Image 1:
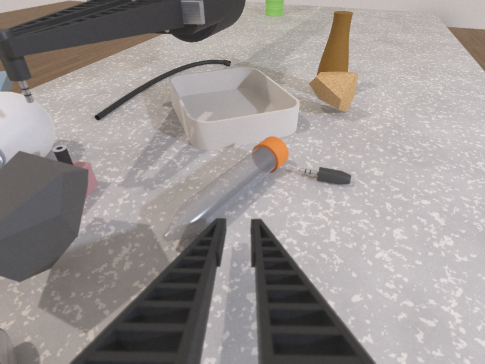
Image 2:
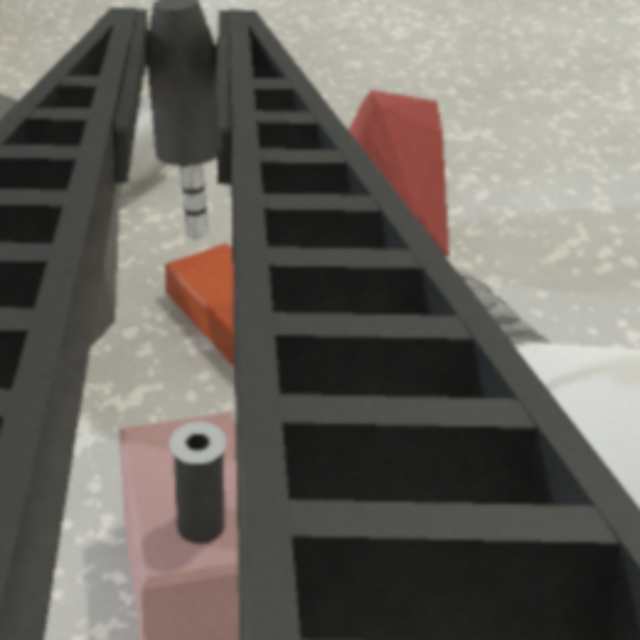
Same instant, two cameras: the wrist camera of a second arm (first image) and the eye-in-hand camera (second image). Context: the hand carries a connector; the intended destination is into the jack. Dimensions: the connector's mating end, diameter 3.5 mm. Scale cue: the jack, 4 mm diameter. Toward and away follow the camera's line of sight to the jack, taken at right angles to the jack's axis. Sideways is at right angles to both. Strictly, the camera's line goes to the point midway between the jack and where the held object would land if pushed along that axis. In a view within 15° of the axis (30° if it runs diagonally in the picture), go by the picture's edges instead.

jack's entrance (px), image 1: [59, 148]
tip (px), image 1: [30, 102]
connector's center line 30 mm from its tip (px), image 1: [7, 45]
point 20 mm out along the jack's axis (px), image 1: [47, 119]
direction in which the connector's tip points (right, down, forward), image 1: [-0.05, 0.77, 0.64]
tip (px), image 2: [198, 236]
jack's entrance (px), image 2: [197, 442]
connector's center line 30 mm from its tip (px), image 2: [180, 48]
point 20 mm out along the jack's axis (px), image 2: [193, 327]
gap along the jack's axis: 32 mm
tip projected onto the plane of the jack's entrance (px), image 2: [204, 421]
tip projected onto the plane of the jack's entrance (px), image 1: [52, 151]
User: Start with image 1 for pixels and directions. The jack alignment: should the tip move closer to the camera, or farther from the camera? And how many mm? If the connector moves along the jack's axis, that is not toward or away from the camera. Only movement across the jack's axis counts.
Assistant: farther, 2 mm
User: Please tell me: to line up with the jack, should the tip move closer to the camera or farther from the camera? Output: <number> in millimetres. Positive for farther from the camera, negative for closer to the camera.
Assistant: 2
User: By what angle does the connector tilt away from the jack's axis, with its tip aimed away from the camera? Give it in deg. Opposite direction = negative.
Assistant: 3
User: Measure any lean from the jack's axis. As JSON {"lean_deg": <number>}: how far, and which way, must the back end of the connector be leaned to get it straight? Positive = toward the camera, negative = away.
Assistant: {"lean_deg": -3}
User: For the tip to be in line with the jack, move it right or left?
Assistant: right
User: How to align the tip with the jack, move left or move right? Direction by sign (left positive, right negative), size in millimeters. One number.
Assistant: -4
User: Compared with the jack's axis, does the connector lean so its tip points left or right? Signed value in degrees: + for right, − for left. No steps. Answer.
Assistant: -1
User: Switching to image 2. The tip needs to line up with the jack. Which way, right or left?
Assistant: left
